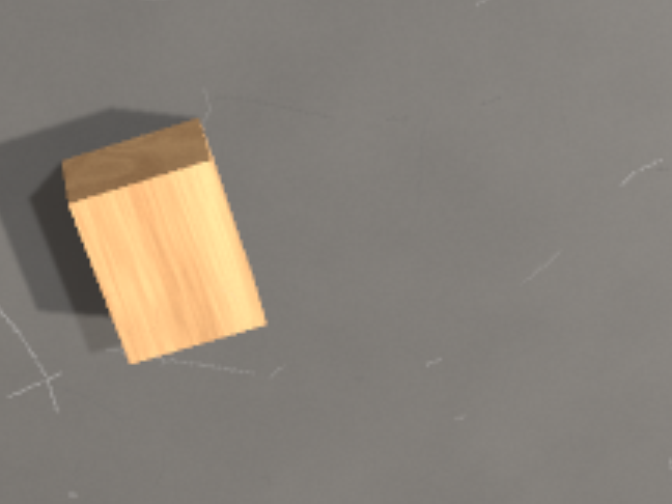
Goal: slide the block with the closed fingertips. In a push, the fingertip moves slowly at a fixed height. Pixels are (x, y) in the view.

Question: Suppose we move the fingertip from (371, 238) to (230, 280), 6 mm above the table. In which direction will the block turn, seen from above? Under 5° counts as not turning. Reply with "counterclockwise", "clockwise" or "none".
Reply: clockwise
